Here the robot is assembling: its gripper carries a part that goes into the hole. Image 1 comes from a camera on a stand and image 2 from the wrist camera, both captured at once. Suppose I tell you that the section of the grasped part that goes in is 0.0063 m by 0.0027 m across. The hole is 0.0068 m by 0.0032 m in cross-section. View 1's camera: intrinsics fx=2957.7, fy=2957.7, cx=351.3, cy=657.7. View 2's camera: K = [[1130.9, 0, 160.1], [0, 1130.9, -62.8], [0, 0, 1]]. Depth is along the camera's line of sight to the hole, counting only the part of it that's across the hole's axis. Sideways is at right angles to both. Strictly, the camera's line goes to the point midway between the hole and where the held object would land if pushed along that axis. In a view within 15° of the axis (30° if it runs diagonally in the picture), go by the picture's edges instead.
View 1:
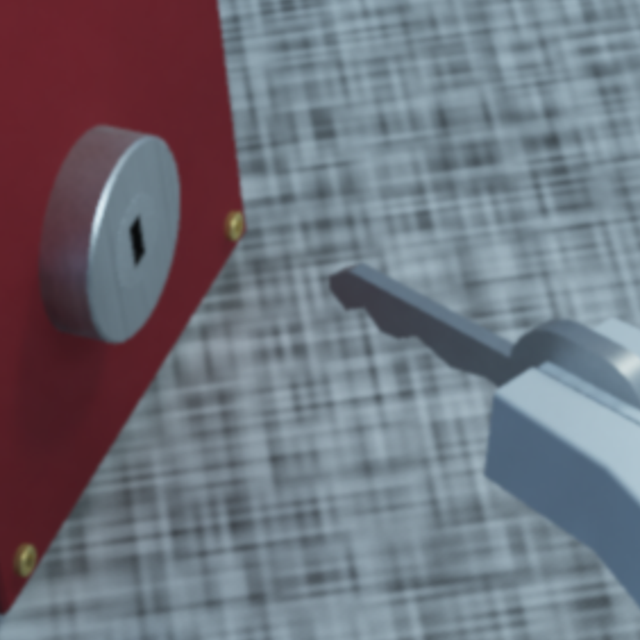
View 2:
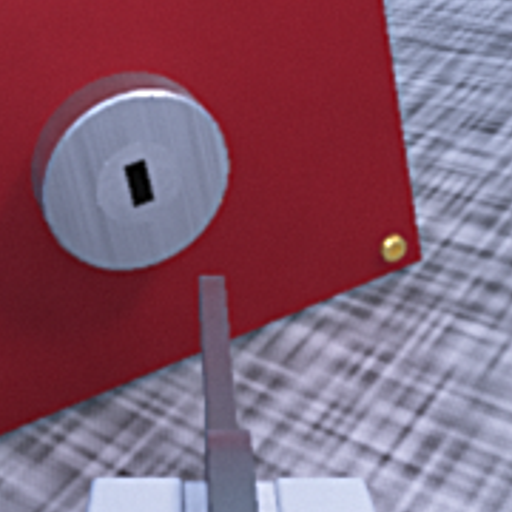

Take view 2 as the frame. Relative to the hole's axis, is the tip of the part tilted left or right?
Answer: right
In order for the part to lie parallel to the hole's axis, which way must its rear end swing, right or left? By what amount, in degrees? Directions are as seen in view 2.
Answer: 18° right
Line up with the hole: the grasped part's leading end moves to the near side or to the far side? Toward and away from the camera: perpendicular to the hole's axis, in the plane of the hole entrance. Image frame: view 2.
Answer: far side
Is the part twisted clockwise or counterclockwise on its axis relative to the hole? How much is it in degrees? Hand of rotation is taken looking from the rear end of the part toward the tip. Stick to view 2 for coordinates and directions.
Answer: 12° clockwise
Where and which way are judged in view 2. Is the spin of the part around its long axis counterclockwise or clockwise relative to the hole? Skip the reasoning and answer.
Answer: clockwise
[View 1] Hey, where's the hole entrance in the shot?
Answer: [136, 241]
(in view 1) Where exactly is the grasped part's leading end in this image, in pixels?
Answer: [336, 278]
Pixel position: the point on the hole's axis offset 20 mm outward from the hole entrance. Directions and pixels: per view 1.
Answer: [280, 272]
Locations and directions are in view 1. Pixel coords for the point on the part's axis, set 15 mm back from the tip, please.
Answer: [427, 327]
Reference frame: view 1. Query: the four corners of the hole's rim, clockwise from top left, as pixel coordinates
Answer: [138, 212], [145, 253], [135, 268], [128, 228]
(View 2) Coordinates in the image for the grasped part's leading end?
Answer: [210, 283]
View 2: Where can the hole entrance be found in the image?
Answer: [139, 183]
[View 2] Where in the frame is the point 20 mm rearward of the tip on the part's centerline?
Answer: [219, 410]
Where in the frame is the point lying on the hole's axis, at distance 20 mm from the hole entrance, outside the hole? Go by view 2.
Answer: [190, 257]
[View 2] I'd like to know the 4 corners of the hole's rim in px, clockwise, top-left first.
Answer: [123, 166], [144, 158], [154, 200], [133, 208]
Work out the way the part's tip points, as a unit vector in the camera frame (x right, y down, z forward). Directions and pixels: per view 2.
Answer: [0.00, -0.34, 0.94]
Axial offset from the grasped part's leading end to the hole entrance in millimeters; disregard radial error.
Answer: 27.8 mm
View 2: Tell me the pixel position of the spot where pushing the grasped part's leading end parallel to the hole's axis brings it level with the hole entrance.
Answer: [136, 175]
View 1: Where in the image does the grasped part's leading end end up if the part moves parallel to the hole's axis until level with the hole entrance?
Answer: [135, 234]
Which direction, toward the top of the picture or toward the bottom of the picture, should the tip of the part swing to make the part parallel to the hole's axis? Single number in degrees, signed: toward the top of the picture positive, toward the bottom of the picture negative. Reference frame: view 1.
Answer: -14
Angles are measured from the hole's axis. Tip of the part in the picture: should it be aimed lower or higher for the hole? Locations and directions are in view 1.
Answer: lower
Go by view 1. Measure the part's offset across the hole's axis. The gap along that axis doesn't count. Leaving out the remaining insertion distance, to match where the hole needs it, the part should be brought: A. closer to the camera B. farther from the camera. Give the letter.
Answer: B
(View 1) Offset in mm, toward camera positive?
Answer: 0.9 mm
